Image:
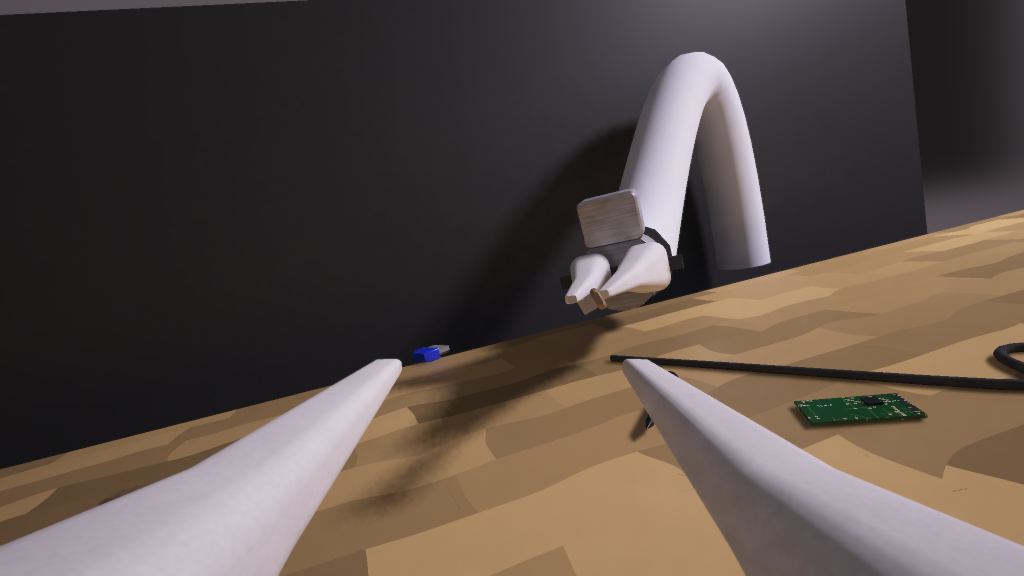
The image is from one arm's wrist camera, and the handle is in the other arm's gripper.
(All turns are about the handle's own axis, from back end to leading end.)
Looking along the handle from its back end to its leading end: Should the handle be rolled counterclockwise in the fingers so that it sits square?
yes

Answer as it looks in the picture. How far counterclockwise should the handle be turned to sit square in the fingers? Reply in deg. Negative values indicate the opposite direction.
-21

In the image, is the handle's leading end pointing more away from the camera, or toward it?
toward

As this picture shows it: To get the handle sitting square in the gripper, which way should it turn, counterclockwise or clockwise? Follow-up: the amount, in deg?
21° clockwise
